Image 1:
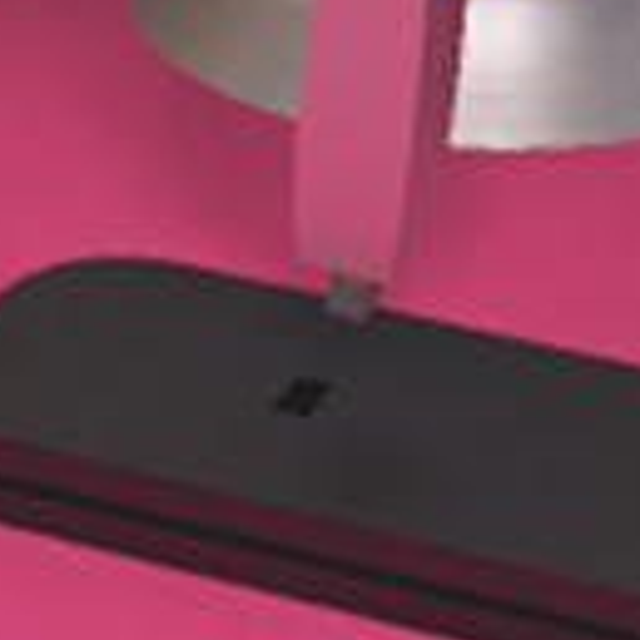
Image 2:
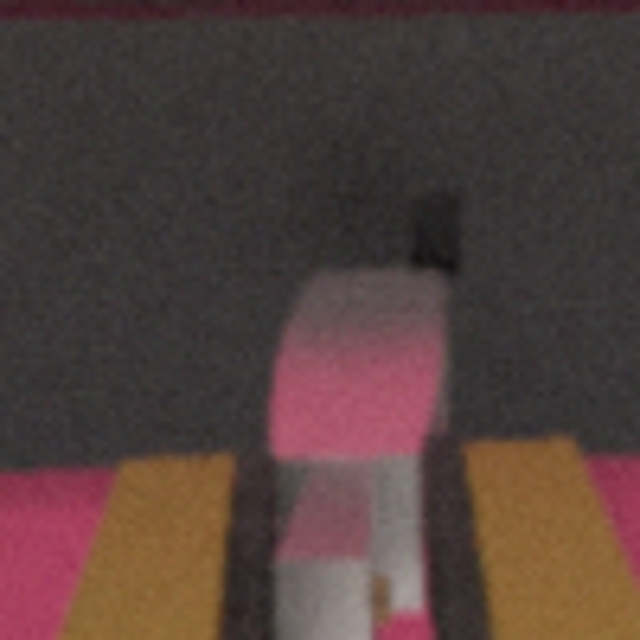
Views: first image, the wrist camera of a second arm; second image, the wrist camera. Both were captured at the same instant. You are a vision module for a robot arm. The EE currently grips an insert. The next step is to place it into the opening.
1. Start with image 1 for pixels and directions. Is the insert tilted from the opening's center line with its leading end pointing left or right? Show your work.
Leading end at (356, 302)
20 mm back along its center line: (380, 89)
If it were straight, that would be at (362, 84)
The difference has a component of 18.3 px right
At about 12.52 px/mm, that's 18.3 / 12.52 = 1.5 mm
Its rear end leans asin(1.5 / 20) = 4° that way, so its leading end points left
Answer: Left
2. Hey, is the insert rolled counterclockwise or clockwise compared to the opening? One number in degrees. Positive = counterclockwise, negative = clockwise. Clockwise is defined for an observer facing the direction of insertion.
1
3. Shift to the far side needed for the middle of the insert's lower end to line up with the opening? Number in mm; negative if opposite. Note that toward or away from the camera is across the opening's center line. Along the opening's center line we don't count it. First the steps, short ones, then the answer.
Image 1: leading end at (356, 302), opening at (302, 396)
Image 2: leading end at (385, 309), opening at (434, 234)
Let g be the gap along the axis, d the offset away from image 1's camera, and s the offset to the right in image 1
s ≈ 4.4 mm
In image 1 it looks 7.9 mm out along the axis: 0.86 g + 0.52 d - 0.01 s = 7.9
In image 2 it looks 4.5 mm out along the axis: 0.32 g + 0.92 d + 0.24 s = 4.5
Solving: g = 8.8 mm, d = 0.7 mm
Answer: -0.7
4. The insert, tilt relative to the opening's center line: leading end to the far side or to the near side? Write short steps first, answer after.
If it were straight, the insert would be seen about 61° from end-on
It's seen about 59° from end-on
Its rear end leans 61 - 59 = 2° to the near side, so its leading end points to the far side
Answer: Far side
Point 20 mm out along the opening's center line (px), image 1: (305, 185)
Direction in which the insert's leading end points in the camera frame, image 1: [-0.11, 0.84, 0.53]
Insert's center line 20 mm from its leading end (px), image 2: (367, 421)
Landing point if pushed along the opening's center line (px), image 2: (381, 267)
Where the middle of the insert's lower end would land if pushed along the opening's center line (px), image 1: (353, 393)
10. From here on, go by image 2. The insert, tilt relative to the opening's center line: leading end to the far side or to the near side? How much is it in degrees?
Far side, 1°
